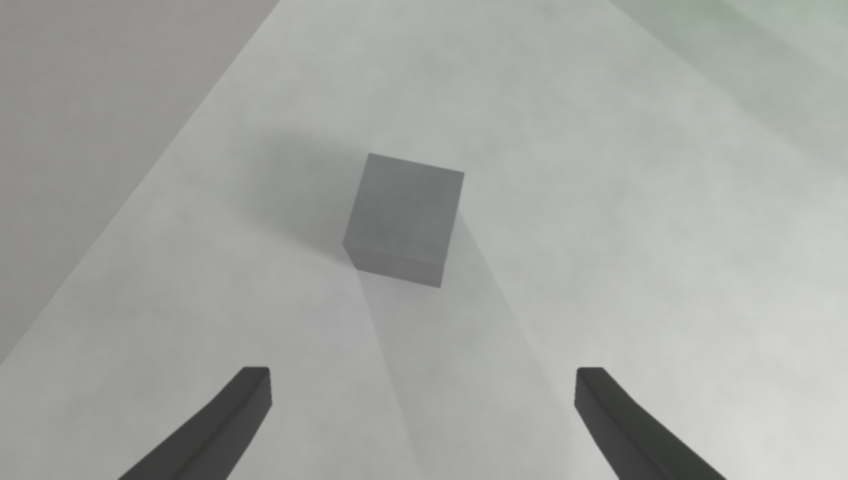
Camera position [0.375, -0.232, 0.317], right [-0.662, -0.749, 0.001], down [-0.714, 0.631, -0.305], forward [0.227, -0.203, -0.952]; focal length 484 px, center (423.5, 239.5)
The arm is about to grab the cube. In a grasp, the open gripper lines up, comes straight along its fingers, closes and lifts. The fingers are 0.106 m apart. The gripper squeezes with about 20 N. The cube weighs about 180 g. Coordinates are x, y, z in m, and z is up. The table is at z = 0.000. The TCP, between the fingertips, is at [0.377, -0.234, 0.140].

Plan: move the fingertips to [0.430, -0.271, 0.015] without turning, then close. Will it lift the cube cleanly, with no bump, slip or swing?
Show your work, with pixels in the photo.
Open fingertips: [327, 283] and [494, 284]
Their height above the table: 0.015 m
Way in: clear.
The fingers overlap it by 0.012 m from their tips.
They meet a corner or a slope.
That's too steep for friction to hold.
Answer: No

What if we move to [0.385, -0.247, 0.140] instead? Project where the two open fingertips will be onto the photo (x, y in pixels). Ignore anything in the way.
[288, 344] and [584, 345]

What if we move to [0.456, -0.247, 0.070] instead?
[242, 254] and [442, 254]
